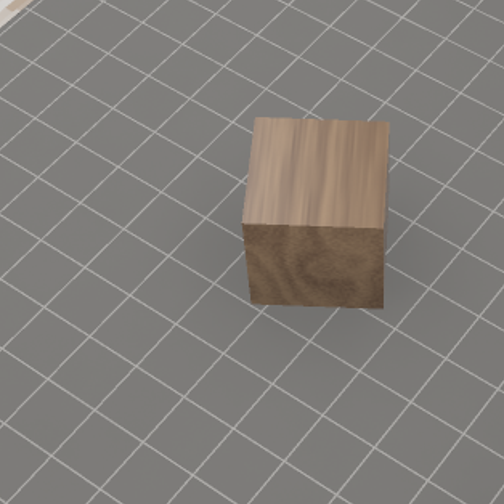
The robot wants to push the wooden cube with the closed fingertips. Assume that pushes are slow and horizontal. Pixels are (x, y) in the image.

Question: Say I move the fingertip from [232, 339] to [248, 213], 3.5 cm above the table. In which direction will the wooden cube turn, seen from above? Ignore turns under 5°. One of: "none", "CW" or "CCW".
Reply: CW
